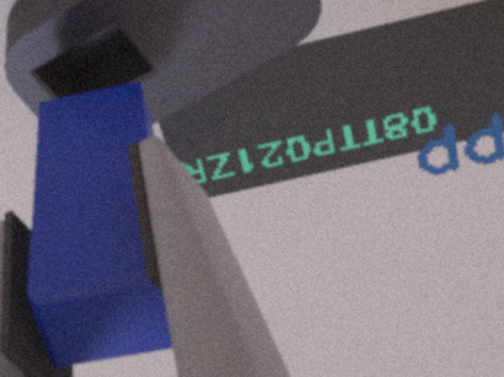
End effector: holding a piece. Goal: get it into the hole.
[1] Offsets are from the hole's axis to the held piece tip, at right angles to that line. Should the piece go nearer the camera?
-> Yes
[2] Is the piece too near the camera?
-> No
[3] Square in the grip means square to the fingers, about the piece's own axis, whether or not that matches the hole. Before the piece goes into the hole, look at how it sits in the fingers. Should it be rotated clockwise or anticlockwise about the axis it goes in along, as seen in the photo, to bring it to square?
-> It should be rotated anticlockwise.
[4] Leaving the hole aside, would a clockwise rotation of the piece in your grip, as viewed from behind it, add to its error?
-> Yes
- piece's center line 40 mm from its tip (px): (106, 285)
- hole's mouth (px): (93, 72)
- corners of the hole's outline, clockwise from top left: (33, 72), (115, 24), (153, 72), (73, 118)
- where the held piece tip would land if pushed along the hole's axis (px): (94, 81)
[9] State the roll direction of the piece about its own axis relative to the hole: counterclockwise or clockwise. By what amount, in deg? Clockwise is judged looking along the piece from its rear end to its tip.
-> clockwise, 20°
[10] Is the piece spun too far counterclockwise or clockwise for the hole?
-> Clockwise
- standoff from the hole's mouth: 0.011 m
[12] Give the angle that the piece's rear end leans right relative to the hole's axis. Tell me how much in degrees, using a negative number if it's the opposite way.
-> -2
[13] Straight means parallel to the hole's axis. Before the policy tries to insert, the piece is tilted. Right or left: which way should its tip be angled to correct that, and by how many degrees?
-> Left, 2 degrees
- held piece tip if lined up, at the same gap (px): (97, 109)
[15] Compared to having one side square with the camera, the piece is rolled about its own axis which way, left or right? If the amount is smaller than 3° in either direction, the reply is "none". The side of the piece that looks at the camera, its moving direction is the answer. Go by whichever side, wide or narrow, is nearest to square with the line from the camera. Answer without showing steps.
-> left
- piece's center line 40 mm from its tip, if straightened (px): (117, 301)
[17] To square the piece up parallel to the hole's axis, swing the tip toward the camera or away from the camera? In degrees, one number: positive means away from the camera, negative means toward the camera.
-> -4
